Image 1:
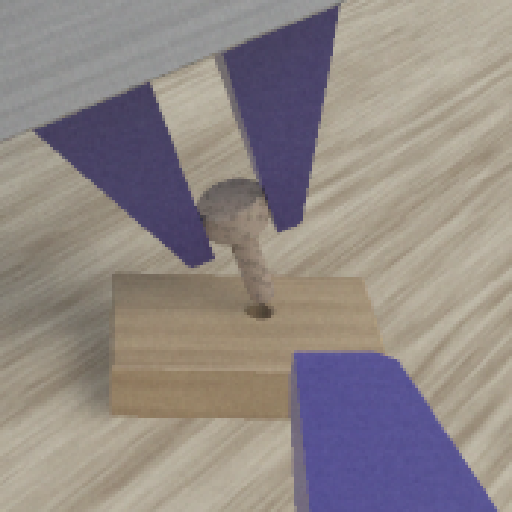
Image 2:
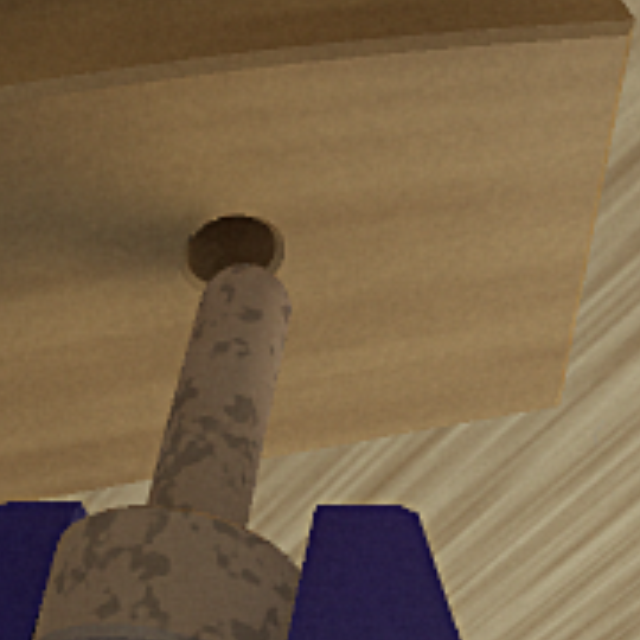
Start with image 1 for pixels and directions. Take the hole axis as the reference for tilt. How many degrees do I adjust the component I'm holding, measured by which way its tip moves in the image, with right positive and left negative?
-19.6°
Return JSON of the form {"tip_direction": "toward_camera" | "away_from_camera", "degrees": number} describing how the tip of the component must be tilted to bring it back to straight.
{"tip_direction": "toward_camera", "degrees": 8.5}
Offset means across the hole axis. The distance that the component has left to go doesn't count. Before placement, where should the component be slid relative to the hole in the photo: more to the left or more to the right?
It should be slid more to the left.
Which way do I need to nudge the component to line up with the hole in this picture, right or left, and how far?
Left, 1.1 mm
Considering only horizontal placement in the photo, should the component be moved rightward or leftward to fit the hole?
It should be moved leftward.
